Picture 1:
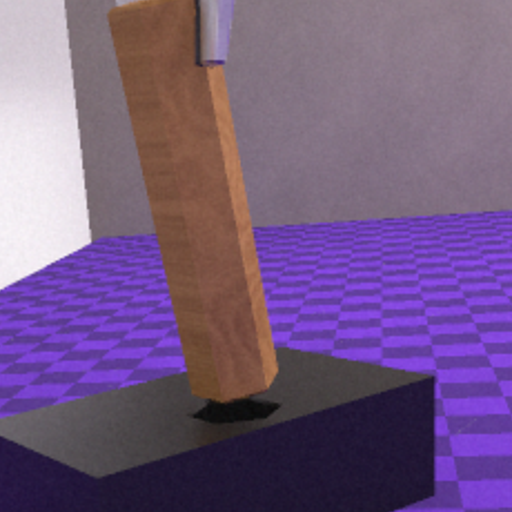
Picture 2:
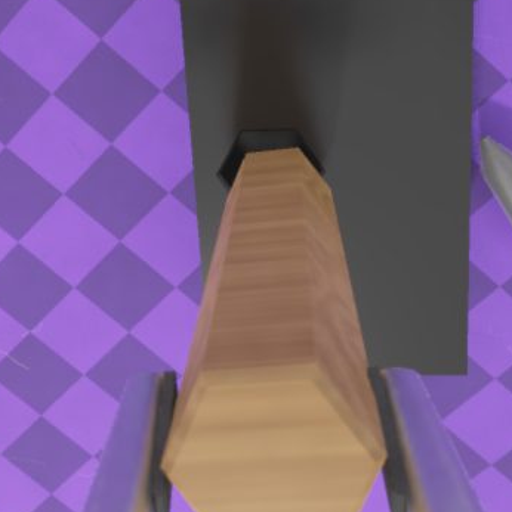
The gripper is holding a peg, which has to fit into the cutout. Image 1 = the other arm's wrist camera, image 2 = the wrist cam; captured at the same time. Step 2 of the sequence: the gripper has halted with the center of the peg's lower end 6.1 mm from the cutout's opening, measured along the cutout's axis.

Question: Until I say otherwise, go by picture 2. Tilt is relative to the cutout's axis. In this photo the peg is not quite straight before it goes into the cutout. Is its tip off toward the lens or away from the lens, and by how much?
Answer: Away from the lens, 10°

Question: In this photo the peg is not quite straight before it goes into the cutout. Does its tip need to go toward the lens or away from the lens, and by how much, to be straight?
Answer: Toward the lens, 10°

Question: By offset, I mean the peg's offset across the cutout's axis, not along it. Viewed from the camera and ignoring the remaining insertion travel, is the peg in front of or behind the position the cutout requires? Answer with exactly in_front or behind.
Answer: behind

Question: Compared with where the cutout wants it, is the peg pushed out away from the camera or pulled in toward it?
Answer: Pushed out

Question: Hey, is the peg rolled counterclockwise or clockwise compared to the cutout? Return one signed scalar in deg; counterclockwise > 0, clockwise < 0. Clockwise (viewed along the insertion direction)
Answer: 5

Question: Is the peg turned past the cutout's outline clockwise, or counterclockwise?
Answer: counterclockwise

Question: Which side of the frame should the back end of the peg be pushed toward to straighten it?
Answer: Right

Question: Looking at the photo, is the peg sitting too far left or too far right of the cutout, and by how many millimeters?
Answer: Too far right, 2 mm

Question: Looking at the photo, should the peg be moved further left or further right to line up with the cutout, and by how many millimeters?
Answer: Further left, 2 mm

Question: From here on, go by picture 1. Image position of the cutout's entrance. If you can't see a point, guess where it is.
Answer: [234, 409]

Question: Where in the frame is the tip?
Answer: [236, 386]

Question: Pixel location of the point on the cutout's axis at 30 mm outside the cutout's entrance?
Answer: [226, 305]

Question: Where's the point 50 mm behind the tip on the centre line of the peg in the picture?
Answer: [201, 214]

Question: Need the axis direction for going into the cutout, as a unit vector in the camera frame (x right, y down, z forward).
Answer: [0.09, 0.94, 0.32]

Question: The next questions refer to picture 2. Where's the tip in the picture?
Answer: [278, 193]

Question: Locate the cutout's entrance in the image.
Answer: [270, 173]

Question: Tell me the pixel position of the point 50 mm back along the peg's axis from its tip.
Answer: [276, 273]

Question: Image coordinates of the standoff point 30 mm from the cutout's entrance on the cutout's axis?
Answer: [273, 233]

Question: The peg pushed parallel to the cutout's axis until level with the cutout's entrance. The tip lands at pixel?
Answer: [277, 182]

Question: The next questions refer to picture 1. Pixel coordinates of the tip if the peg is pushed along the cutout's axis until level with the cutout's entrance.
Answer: [237, 406]
